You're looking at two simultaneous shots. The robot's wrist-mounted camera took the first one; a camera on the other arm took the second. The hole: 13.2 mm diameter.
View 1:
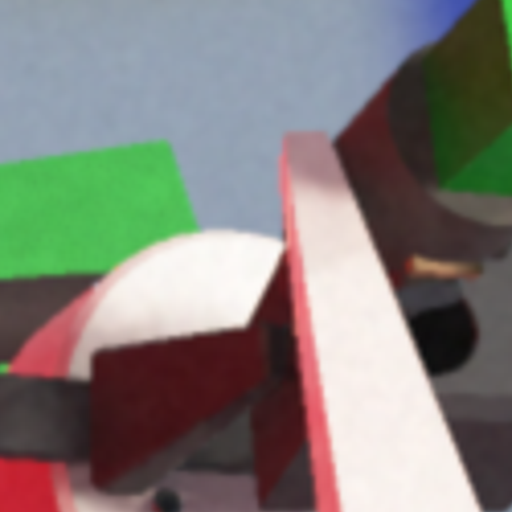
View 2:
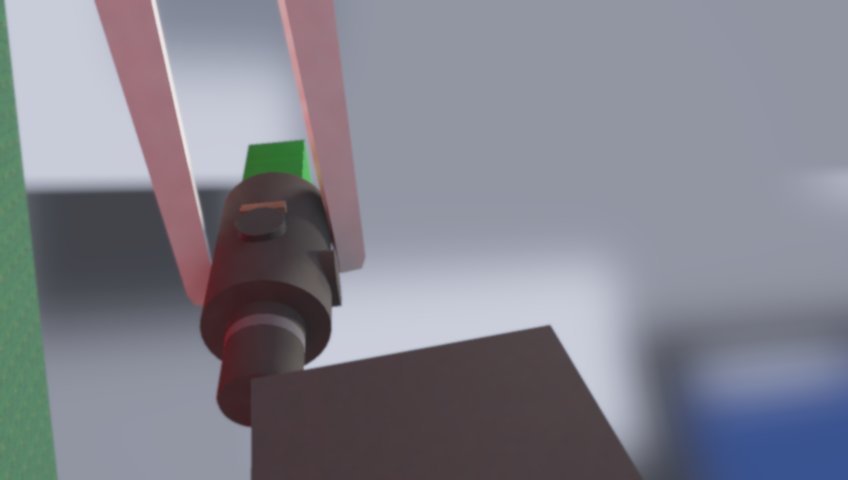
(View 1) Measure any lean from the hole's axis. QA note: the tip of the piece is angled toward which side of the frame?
Left

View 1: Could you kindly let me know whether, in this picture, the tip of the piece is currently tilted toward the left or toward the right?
The tip is tilted toward the left.

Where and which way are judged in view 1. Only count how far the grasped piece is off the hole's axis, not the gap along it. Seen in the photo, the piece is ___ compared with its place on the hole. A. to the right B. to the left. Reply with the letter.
B

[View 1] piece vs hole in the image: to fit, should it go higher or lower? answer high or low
low

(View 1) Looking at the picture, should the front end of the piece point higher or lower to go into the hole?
lower
